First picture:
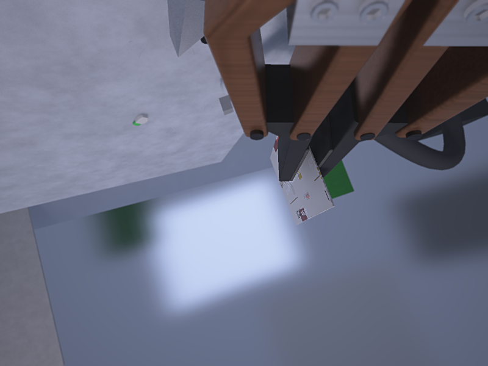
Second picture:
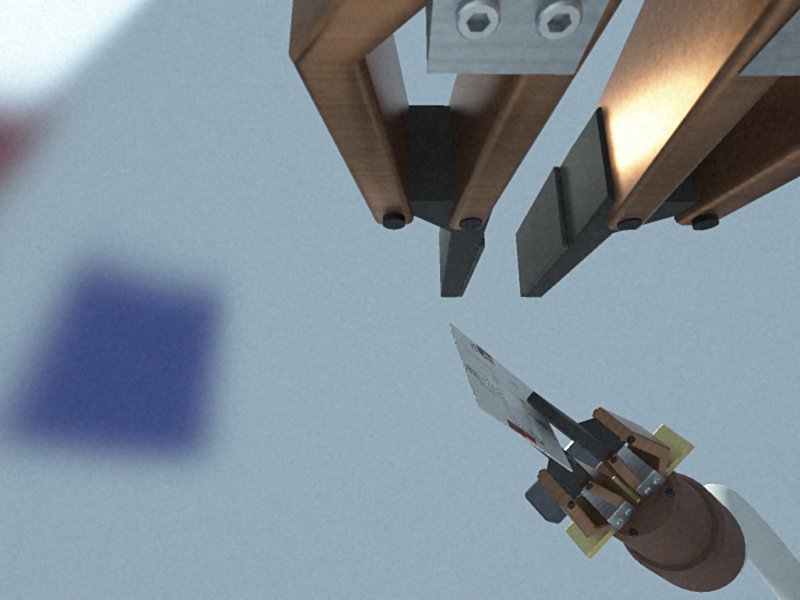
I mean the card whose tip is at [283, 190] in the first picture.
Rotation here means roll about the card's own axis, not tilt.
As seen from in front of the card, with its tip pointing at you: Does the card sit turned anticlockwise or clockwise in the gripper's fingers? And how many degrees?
clockwise, 18.9 deg
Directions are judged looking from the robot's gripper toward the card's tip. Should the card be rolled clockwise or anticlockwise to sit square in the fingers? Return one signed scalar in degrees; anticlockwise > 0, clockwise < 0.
-18.9
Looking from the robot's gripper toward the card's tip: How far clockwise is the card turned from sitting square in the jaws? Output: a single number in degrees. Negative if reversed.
-18.9
